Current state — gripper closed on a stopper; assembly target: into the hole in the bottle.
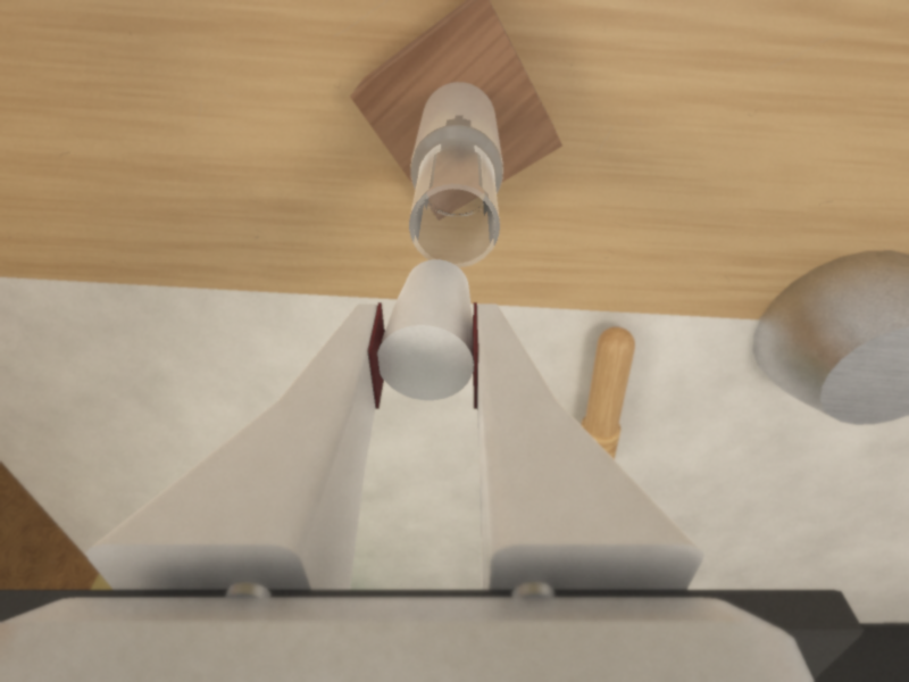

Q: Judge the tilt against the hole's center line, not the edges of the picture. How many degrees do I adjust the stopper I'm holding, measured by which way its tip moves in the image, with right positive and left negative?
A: -2°
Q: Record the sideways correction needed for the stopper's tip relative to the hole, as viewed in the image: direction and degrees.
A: Left, 2°
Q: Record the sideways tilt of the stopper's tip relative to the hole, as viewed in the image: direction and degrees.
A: Right, 2°
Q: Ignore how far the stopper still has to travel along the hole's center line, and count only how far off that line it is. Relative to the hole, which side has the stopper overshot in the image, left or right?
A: Left
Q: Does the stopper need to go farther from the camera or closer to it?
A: Closer to the camera, by 17 mm.
